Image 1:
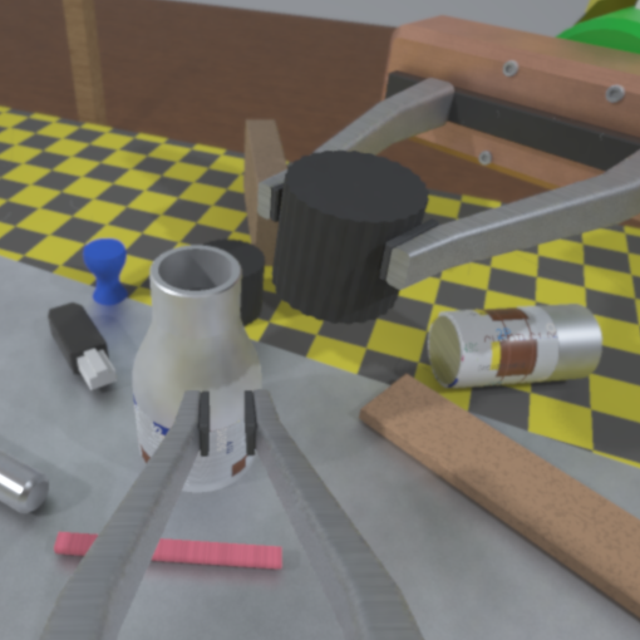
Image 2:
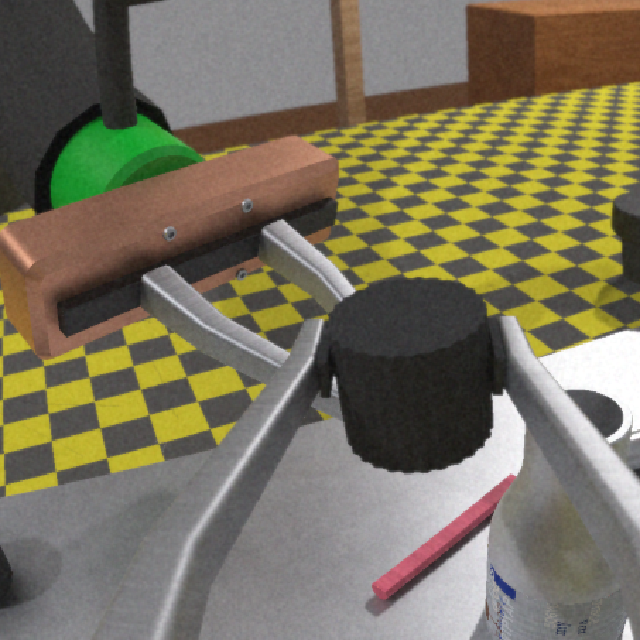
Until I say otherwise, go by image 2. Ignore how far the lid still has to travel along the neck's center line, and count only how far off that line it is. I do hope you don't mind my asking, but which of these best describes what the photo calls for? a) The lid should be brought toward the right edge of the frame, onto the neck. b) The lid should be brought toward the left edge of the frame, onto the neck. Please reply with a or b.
a
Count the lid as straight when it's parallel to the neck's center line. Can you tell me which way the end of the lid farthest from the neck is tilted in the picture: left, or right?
Left
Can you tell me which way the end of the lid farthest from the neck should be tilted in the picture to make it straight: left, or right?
Right
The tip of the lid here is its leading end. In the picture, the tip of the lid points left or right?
right
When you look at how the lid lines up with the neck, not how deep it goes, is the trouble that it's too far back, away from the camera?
No
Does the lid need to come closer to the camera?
No.
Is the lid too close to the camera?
Yes.
